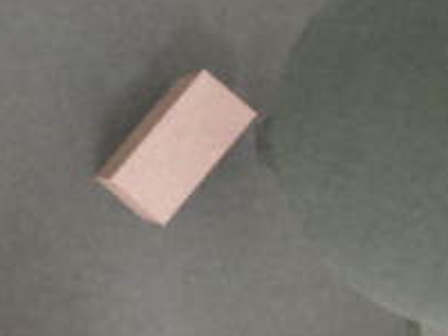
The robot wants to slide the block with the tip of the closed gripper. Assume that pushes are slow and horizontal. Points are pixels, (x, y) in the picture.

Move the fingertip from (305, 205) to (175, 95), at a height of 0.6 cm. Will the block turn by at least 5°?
Yes
